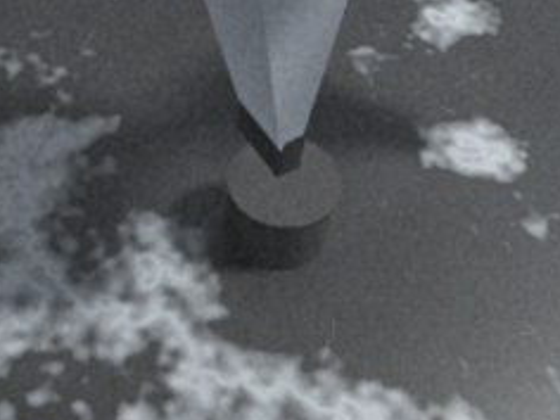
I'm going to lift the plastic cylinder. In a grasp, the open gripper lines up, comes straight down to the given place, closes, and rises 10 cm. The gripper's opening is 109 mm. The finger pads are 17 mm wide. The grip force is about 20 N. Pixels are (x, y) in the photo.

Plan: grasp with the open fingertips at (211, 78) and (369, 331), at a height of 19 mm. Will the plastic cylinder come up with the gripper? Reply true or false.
true
